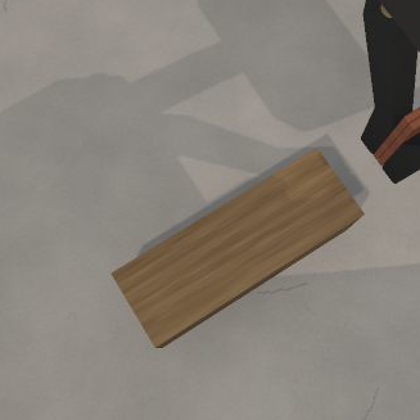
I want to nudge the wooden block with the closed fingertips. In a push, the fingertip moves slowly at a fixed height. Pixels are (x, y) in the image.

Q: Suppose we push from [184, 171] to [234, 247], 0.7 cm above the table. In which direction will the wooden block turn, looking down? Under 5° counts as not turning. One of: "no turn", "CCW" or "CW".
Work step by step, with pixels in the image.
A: In the image, it goes mostly down.
The center of mass is at [238, 249].
The push's line passes through the center of mass.
Pushing down, through the center of mass, slides it with almost no turn.
Answer: no turn
